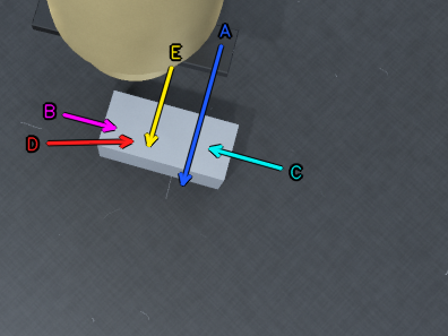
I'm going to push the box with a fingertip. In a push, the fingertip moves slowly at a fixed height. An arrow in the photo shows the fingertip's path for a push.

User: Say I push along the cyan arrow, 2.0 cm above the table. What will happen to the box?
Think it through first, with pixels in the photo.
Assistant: The push goes from [280, 168] to [210, 148].
In the photo, it goes mostly left.
The center of mass is at [167, 140].
The push's line passes through the center of mass.
Pushing left, through the center of mass, slides it with almost no turn.
Answer: It slides along with almost no turn.
